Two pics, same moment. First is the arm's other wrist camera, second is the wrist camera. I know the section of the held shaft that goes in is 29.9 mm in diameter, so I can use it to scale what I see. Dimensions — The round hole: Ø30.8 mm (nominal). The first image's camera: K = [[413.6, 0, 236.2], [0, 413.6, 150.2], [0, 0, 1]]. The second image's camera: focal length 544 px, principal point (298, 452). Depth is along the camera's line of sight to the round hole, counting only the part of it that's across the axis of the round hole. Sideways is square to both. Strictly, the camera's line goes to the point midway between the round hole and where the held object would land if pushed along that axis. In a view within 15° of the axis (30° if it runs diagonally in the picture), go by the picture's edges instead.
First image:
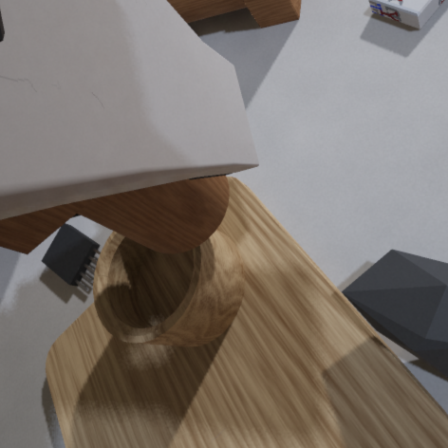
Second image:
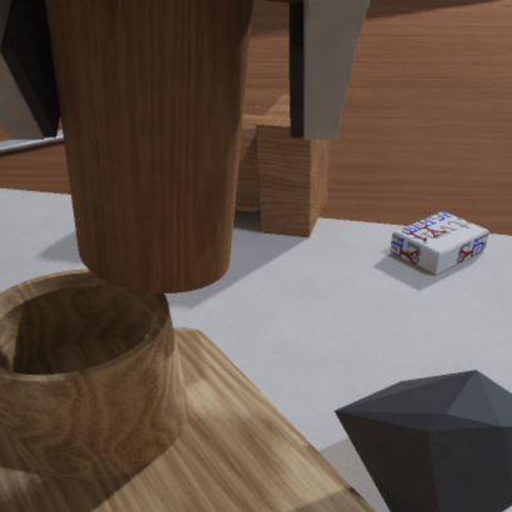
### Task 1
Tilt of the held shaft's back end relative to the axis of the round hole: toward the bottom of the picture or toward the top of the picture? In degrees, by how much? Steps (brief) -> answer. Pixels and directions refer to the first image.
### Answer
Leading end at (178, 199)
10 mm back along its center line: (161, 186)
If it were straight, that would be at (155, 187)
The difference has a component of 2.5 px toward the top of the picture
At about 3.92 px/mm, that's 2.5 / 3.92 = 0.6 mm
Its back end leans asin(0.6 / 10) = 3° that way, so its leading end points toward the bottom of the picture
Answer: Up, 3°
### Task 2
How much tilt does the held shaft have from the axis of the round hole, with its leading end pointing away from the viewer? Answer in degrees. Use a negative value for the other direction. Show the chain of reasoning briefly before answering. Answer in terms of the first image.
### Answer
Leading end at (178, 199)
10 mm back along its center line: (161, 186)
If it were straight, that would be at (155, 187)
The difference has a component of 4.6 px toward the viewer
At about 2.84 px/mm, that's 4.6 / 2.84 = 1.6 mm
Its back end leans asin(1.6 / 10) = 9° that way, so its leading end points away from the viewer
Answer: 9
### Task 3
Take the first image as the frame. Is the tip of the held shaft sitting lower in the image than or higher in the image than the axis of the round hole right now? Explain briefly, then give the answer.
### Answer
Leading end at (178, 199), round hole at (144, 269)
Gap along the axis ≈ 5.4 mm
Pushed straight in, it lands at (189, 205)
Its miss has a component of 75.9 px toward the top of the picture
Scale that way ≈ 3.62 px/mm
Offset = 75.9 / 3.62 = 21.0 mm
Answer: Higher
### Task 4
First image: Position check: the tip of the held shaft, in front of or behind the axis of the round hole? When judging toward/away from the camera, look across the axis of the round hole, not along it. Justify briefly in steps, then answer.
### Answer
The first image: leading end at (178, 199), round hole at (144, 269)
The second image: leading end at (156, 252), round hole at (68, 318)
Let g be the gap along the axis, d the offset away from the first image's camera, and s the offset downward in the first image
s ≈ -20.9 mm
In the first image it looks -2.8 mm out along the axis: 0.66 g + 0.74 d + 0.1 s = -2.8
In the second image it looks 20.4 mm across the axis (right is positive): -0.59 d - 0.81 s = 20.4
Solving: g = 5.5 mm, d = -5.9 mm
Answer: In front
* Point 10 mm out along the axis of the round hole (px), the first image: (119, 261)
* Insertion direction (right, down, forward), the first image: [0.47, 0.41, 0.78]
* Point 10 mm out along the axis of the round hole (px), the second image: (51, 269)
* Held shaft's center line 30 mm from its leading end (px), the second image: (153, 82)
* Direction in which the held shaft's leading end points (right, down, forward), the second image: [-0.17, 0.66, 0.73]
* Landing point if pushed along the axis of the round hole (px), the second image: (161, 276)
